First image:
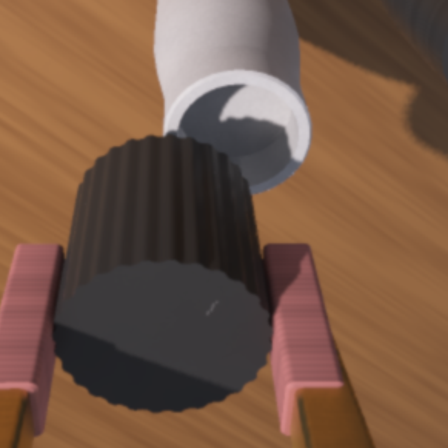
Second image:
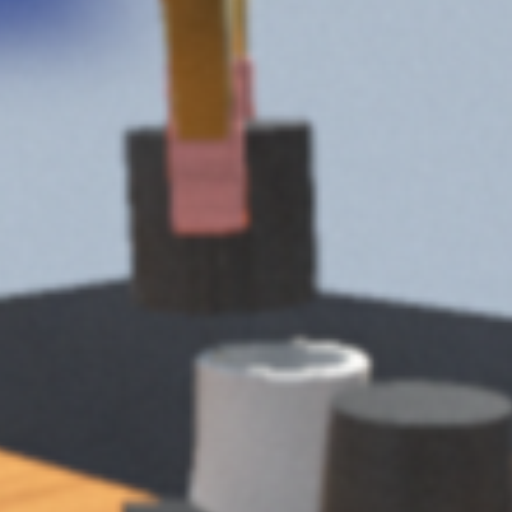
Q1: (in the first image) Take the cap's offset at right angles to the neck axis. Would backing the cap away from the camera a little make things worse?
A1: Yes

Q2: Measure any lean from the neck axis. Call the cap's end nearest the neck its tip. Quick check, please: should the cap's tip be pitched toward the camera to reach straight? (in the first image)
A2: No

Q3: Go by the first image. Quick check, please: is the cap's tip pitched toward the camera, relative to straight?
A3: Yes

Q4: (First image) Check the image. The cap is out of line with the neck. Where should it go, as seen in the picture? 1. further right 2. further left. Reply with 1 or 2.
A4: 1
